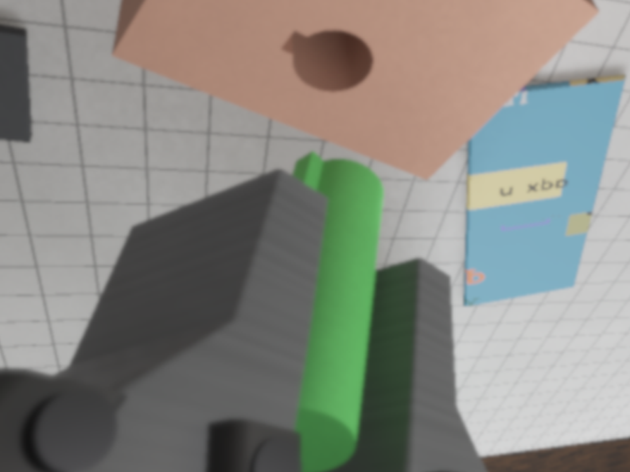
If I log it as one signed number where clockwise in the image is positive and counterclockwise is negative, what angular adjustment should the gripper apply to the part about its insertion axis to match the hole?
-16°
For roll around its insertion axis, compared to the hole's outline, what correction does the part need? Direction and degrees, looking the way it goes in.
Counterclockwise 16°
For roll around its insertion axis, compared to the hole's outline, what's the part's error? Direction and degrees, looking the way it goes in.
Clockwise 16°
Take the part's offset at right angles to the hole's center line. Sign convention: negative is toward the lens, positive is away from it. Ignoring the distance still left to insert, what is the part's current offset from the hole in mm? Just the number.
1.4
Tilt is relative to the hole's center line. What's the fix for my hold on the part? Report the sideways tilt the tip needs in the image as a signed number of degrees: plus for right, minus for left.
-11°
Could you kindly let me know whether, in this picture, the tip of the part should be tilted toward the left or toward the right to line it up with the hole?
The tip should be tilted toward the left.
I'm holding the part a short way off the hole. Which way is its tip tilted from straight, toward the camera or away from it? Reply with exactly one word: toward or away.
away
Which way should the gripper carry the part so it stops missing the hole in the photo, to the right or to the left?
It should carry it to the right.
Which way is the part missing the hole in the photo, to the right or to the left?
It's missing it to the left.
